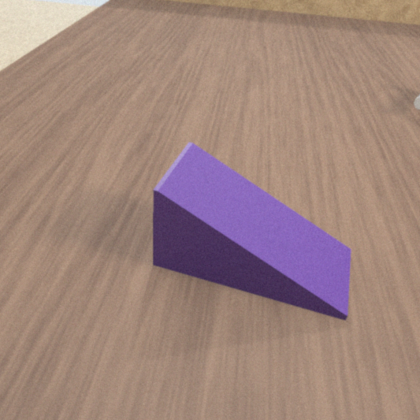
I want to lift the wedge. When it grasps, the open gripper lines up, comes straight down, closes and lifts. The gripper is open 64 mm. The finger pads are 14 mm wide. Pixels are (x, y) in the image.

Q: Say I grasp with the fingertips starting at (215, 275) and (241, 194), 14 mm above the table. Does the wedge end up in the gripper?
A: Yes.
